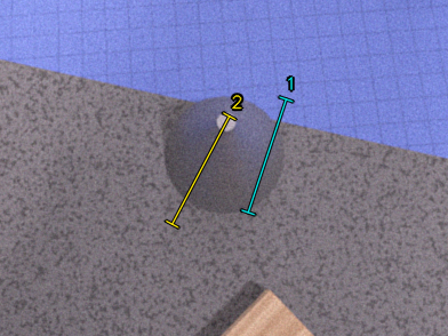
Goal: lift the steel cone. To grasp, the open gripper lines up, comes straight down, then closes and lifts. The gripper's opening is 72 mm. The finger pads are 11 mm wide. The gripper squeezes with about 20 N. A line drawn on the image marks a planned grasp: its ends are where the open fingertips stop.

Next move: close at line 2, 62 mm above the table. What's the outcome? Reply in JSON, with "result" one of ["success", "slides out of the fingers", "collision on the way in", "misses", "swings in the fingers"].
{"result": "collision on the way in"}
